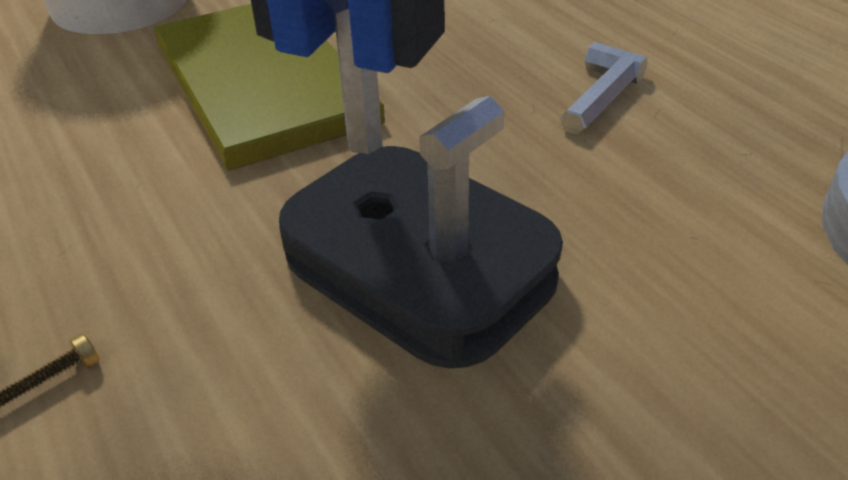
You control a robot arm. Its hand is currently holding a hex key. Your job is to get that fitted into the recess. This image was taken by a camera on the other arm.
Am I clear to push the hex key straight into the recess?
No. Turn the hex key 5.0° counterclockwise, as seen from its upper end. Shift the hex key 1.0 mm right and 4.6 mm to the near side. Then slide it straight in.
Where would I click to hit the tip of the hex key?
(365, 145)
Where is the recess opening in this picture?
(375, 205)
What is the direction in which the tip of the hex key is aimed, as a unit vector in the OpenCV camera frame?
[0.02, 0.74, 0.67]
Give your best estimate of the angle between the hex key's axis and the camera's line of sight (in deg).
55.0
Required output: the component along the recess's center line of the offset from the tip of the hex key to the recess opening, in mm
10.6
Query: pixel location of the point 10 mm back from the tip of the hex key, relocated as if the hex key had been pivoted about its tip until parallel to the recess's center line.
(360, 98)
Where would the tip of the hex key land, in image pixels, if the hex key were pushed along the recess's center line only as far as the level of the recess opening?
(369, 190)
